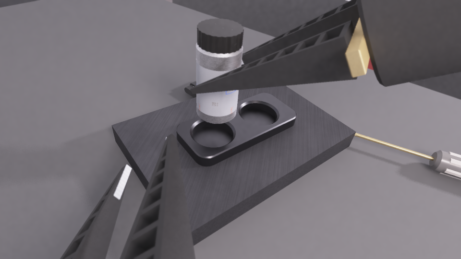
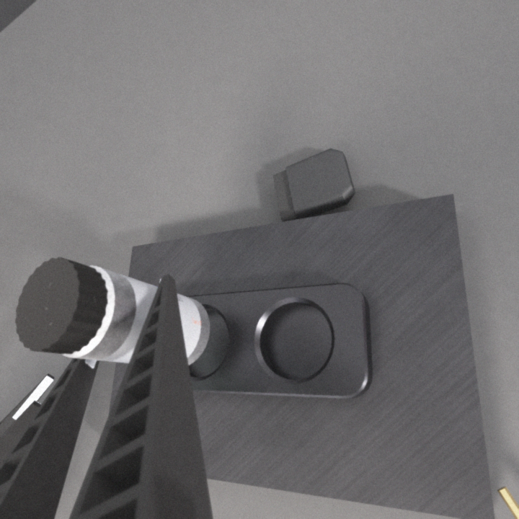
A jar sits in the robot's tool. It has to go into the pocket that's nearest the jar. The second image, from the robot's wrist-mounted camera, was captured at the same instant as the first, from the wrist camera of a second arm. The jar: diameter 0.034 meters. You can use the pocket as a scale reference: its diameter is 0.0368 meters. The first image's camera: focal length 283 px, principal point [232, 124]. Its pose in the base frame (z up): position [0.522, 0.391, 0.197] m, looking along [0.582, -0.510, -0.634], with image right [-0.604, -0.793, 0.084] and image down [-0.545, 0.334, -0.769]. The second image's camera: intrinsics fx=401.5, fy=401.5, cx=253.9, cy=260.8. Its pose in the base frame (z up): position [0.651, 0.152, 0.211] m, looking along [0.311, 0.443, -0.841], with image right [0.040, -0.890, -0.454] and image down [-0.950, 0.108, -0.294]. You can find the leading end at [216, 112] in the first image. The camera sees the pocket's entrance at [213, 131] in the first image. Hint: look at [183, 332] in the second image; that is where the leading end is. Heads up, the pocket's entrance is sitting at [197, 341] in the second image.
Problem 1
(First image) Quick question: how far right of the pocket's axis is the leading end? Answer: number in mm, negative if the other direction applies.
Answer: 2.1

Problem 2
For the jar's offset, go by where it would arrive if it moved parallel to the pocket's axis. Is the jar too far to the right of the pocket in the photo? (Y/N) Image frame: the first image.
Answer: Y
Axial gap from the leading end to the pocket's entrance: 18.2 mm
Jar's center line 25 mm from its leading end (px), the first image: [217, 88]
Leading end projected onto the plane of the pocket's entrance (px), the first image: [215, 128]

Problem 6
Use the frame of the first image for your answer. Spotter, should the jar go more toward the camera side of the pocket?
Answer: Yes

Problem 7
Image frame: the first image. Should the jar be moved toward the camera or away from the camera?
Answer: toward the camera
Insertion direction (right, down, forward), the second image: [0.45, 0.29, 0.84]
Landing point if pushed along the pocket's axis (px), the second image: [204, 337]
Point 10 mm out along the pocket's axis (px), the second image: [186, 339]
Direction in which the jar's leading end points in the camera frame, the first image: [-0.07, 0.76, 0.65]
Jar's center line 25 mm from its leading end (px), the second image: [148, 324]

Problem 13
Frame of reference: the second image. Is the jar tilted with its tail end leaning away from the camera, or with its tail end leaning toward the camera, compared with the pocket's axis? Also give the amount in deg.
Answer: 1.0° away

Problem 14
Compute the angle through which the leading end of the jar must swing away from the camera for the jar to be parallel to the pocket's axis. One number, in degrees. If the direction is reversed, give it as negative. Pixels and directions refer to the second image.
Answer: 1.0

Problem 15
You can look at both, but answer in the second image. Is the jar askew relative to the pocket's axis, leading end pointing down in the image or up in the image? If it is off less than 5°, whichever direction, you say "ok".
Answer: ok
